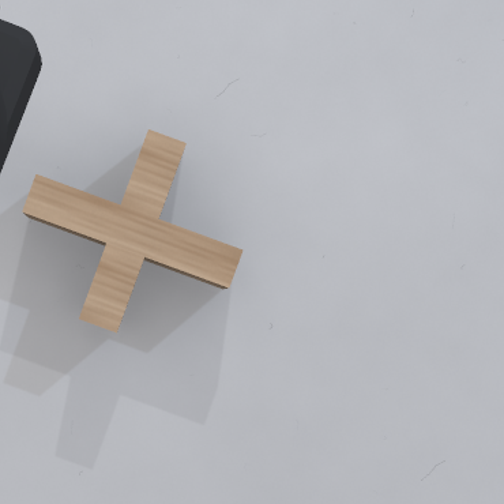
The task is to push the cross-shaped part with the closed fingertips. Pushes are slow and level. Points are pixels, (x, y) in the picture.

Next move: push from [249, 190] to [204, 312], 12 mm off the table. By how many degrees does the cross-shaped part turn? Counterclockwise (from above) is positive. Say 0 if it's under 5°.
-40

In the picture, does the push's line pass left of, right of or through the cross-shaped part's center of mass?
Right of it

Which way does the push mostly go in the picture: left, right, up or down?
down
